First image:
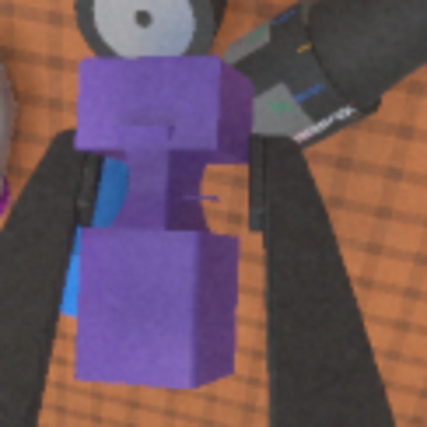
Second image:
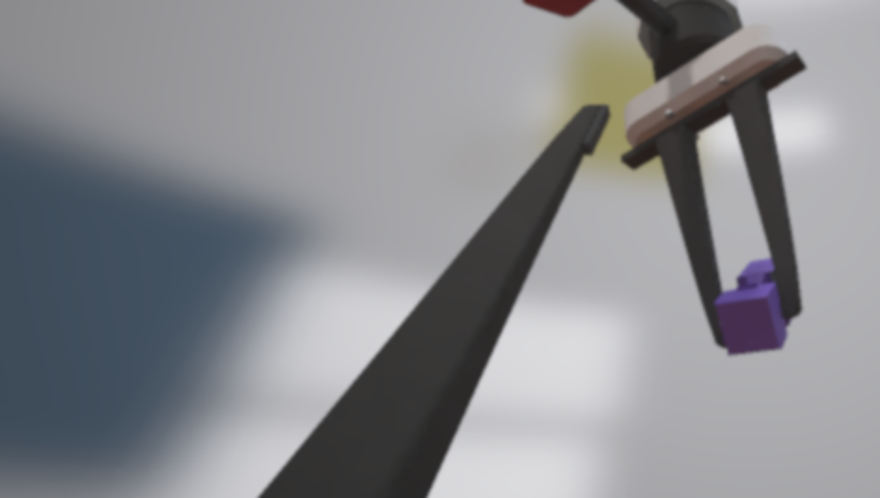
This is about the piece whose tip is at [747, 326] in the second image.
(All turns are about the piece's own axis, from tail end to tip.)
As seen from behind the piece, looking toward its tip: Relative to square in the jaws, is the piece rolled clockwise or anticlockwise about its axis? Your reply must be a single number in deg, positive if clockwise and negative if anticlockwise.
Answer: -15
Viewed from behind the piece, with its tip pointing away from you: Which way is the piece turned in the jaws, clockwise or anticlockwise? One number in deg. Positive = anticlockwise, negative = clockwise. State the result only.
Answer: +15
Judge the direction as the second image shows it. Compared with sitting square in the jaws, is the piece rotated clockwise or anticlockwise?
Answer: Clockwise
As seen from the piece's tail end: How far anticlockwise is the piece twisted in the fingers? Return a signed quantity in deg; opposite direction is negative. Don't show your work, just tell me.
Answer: +15
